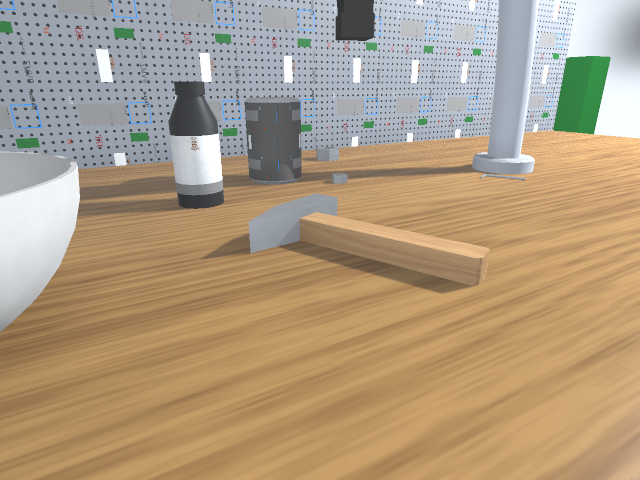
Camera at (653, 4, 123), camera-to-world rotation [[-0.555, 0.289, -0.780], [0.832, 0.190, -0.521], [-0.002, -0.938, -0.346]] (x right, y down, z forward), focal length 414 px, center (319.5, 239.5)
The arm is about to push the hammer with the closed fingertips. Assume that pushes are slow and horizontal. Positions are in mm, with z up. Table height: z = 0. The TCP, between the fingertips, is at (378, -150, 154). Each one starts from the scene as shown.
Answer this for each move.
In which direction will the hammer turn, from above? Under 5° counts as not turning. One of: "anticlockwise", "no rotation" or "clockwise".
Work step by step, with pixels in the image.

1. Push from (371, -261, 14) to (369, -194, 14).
Center of mass: (305, 220)
Path: (252, 209) to (311, 220)
Looking along the push, its line passes 1 mm left of the center of mass.
That leaves almost no lever to turn it.
Answer: no rotation

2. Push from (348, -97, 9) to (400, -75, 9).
Center of mass: (305, 220)
Path: (426, 239) to (431, 267)
Looking along the push, its line passes 103 mm left of the center of mass.
Pushing on the left turns it clockwise.
Answer: clockwise

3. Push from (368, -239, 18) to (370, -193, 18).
Center of mass: (305, 220)
Path: (272, 207) to (312, 216)
Looking along the push, its line passes 1 mm left of the center of mass.
That leaves almost no lever to turn it.
Answer: no rotation
